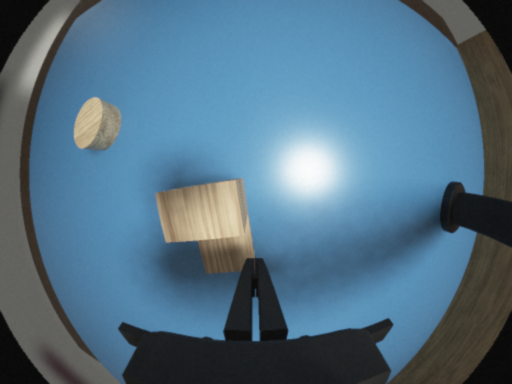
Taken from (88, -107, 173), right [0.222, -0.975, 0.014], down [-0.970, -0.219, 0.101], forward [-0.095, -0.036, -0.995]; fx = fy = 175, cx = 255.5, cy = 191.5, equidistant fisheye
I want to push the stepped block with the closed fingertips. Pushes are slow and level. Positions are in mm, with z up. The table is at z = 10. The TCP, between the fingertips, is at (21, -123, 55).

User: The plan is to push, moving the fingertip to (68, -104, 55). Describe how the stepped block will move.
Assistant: It slides, and turns counterclockwise by about 35° (seen from above).
